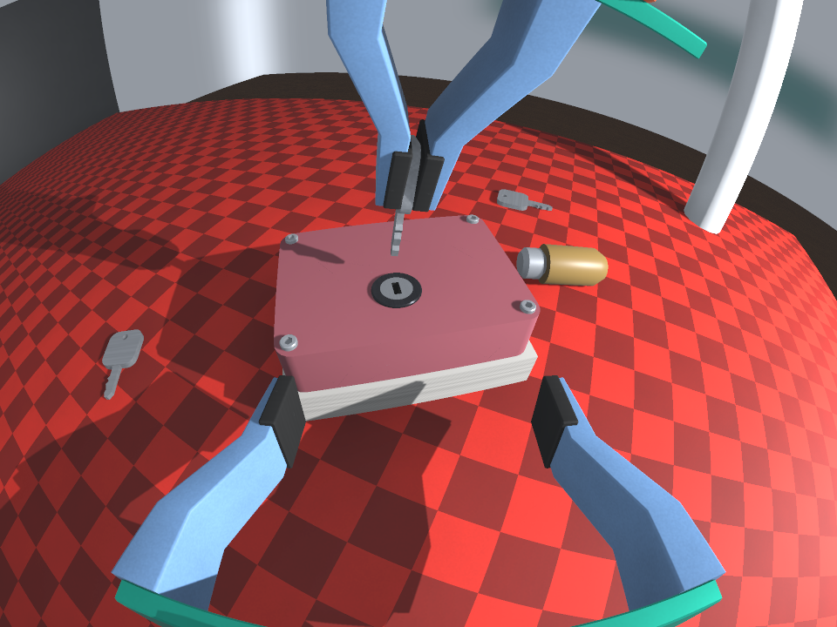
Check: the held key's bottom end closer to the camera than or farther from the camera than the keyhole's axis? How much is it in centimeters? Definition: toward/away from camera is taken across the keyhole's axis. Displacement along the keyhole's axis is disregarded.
0.8 cm farther
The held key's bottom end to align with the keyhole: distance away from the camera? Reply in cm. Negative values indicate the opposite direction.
-0.8
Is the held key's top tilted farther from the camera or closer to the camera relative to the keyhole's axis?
farther
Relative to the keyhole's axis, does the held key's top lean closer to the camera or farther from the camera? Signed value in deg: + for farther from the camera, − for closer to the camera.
+8
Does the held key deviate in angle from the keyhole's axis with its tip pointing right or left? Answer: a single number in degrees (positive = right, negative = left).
-7
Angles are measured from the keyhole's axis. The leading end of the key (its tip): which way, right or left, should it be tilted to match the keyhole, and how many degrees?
Right, 7°
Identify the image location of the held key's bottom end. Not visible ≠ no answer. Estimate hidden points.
(394, 254)
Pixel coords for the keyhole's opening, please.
(396, 288)
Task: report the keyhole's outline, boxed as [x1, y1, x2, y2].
[391, 282, 401, 294]
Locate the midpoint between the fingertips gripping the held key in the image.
(404, 188)
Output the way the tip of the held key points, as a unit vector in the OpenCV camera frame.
[-0.16, 0.78, 0.61]
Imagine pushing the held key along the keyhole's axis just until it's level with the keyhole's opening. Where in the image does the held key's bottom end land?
(394, 274)
